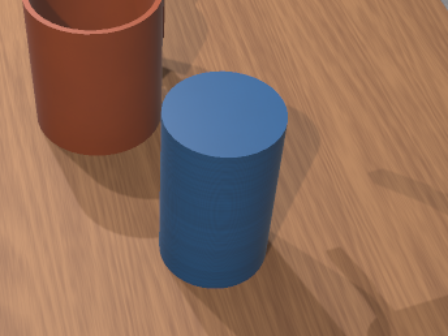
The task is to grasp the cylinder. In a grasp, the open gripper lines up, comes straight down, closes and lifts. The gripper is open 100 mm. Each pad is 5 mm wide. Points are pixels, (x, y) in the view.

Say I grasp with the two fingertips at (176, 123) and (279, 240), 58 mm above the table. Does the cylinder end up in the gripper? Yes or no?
Yes
